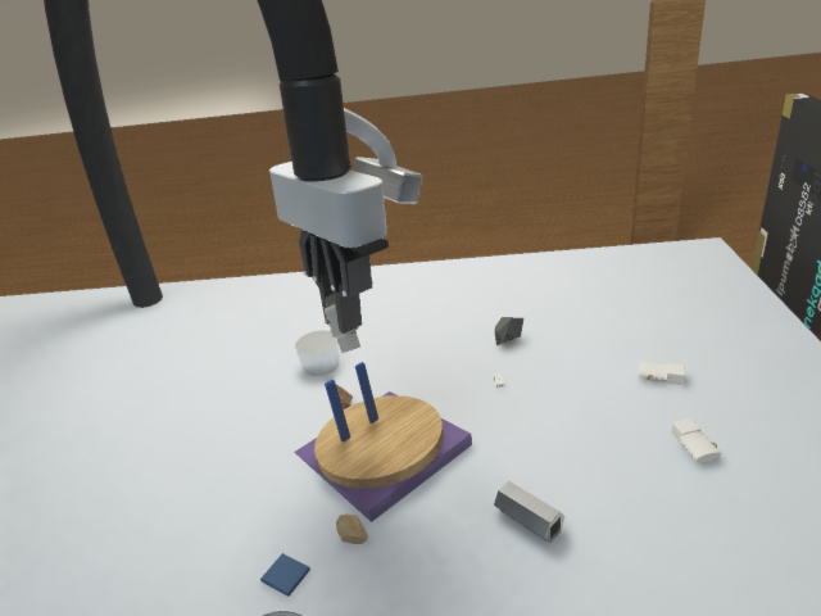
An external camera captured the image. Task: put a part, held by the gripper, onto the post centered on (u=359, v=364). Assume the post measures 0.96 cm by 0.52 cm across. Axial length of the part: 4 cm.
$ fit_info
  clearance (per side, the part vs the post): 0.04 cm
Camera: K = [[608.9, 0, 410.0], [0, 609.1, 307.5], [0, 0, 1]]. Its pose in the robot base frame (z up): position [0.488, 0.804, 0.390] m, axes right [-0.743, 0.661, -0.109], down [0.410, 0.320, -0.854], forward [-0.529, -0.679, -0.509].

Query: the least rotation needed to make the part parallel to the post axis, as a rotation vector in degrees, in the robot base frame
[-1, -2, 0]
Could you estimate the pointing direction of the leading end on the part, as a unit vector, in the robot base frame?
[-0.03, 0.14, -0.99]
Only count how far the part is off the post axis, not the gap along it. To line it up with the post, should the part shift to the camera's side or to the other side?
the other side
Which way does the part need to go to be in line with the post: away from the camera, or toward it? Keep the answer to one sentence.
It needs to go away from the camera.
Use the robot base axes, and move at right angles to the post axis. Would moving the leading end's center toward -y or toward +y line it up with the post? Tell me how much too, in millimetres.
-y, 11.5 mm
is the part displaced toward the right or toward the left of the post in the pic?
toward the left
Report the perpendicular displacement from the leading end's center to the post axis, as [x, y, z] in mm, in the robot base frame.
[-11.2, -11.5, -1.3]
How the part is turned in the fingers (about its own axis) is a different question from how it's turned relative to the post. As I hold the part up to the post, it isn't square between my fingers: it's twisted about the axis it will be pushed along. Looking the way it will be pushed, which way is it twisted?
Clockwise
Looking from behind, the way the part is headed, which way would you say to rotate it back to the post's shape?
Counterclockwise.
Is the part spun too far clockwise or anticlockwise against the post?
clockwise
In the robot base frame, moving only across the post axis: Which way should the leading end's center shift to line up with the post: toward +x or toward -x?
-x
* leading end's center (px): (350,347)
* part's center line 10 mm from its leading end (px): (347,337)
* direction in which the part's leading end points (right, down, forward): [0.22, 0.88, 0.43]
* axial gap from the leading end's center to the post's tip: 26.6 mm
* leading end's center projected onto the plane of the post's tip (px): (357,373)
